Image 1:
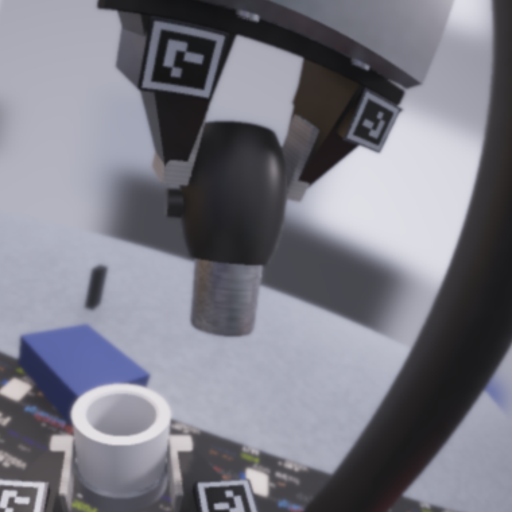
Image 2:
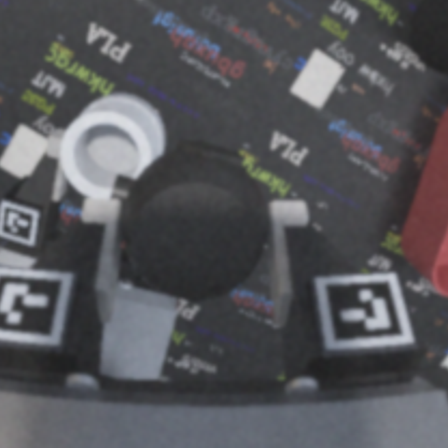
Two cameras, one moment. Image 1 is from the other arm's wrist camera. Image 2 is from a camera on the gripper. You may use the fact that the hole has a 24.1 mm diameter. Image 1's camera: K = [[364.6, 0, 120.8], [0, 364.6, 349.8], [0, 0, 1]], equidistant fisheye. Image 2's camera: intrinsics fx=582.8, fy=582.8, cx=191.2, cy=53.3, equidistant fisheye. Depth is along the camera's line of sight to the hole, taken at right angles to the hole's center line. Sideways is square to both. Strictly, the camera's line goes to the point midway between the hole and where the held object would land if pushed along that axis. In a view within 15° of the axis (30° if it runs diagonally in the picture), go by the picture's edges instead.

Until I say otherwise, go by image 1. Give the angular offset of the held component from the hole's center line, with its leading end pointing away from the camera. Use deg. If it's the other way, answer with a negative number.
-7
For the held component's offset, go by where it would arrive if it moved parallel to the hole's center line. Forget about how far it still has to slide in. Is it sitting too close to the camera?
No
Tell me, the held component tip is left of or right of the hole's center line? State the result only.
Right
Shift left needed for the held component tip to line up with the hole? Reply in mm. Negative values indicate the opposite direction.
+31.1
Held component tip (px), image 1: (221, 326)
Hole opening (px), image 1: (121, 411)
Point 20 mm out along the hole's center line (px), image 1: (121, 360)
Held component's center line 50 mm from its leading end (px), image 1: (233, 170)
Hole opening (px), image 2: (105, 157)
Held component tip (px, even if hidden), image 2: (195, 183)
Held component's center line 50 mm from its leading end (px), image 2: (194, 227)
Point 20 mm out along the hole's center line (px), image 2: (92, 172)
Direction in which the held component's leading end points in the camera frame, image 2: [0.01, 0.02, 1.00]
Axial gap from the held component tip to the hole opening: 28.1 mm
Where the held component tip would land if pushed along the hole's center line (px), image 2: (199, 159)
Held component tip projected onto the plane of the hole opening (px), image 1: (211, 397)
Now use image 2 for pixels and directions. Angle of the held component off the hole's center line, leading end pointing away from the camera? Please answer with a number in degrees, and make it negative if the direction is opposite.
+7
